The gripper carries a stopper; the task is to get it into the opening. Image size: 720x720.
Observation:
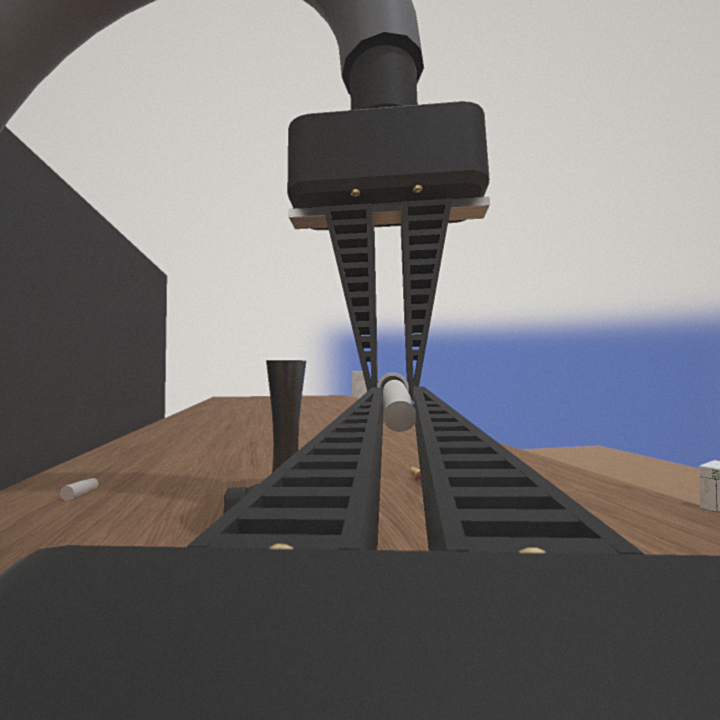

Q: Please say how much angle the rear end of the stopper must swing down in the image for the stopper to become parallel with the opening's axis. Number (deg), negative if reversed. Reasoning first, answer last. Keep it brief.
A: Tip at (394, 390)
30 mm back along its center line: (400, 416)
If it were straight, that would be at (394, 387)
The difference has a component of 28.5 px down in the image
At about 2.57 px/mm, that's 28.5 / 2.57 = 11.1 mm
Its rear end leans asin(11.1 / 30) = 22° that way, so its tip points up in the image
Answer: -22

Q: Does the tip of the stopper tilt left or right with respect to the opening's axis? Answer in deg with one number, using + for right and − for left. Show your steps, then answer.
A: Tip at (394, 390)
30 mm back along its center line: (400, 416)
If it were straight, that would be at (394, 387)
The difference has a component of 5.2 px right
At about 2.57 px/mm, that's 5.2 / 2.57 = 2.0 mm
Its rear end leans asin(2.0 / 30) = 4° that way, so its tip points left
Answer: -4

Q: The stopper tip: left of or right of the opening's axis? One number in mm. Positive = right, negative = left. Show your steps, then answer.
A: Tip at (394, 390), opening at (392, 388)
Gap along the axis ≈ 19.1 mm
Pushed straight in, it lands at (394, 391)
Its miss has a component of 1.4 px right
Scale that way ≈ 1.95 px/mm
Offset = 1.4 / 1.95 = 0.7 mm
Answer: 0.7
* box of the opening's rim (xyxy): [379, 375, 405, 401]
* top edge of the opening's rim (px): (392, 375)
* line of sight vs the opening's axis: 2°
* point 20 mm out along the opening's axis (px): (392, 386)
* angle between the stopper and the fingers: 4°
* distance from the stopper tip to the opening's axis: 1.8 mm
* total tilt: 22°
